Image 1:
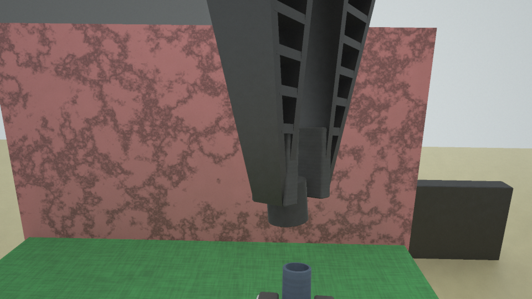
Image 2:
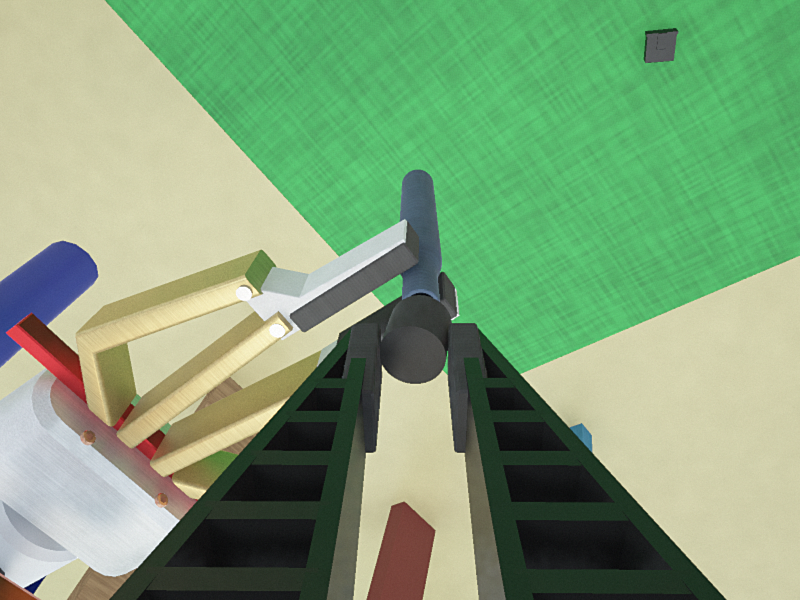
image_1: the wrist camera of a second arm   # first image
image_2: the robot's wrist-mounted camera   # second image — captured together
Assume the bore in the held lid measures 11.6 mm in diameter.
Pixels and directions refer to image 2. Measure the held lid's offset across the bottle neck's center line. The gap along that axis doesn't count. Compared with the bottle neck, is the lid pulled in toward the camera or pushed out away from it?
Pulled in
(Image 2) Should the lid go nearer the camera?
No
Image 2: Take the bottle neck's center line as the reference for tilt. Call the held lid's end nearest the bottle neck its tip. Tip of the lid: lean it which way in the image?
Left
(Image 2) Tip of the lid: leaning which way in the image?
Right
